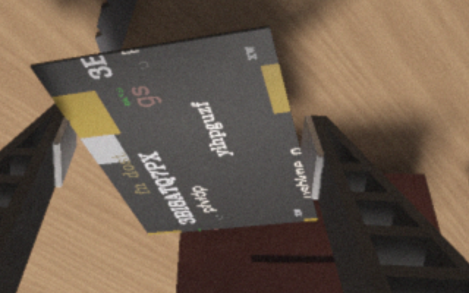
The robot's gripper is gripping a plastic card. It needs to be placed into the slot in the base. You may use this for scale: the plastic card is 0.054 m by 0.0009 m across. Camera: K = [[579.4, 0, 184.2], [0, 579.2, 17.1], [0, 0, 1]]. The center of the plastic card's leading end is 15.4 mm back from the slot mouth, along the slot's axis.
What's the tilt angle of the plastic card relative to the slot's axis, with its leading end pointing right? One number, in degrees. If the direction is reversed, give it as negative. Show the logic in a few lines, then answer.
Leading end at (230, 226)
50 mm back along its center line: (188, 139)
If it were straight, that would be at (219, 134)
The difference has a component of 30.8 px left
At about 3.89 px/mm, that's 30.8 / 3.89 = 7.9 mm
Its tail end leans asin(7.9 / 50) = 9° that way, so its leading end points right
So: 9
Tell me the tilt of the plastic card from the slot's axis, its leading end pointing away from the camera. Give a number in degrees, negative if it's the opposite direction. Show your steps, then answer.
Leading end at (230, 226)
50 mm back along its center line: (188, 139)
If it were straight, that would be at (219, 134)
The difference has a component of 5.3 px closer to the camera
At about 3.32 px/mm, that's 5.3 / 3.32 = 1.6 mm
Its tail end leans asin(1.6 / 50) = 2° that way, so its leading end points farther from the camera
So: 2
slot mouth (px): (339, 259)
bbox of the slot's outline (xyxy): [251, 254, 430, 263]
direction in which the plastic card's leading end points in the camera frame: [0.27, 0.69, 0.67]
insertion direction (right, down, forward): [0.11, 0.72, 0.69]
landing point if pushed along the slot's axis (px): (233, 248)
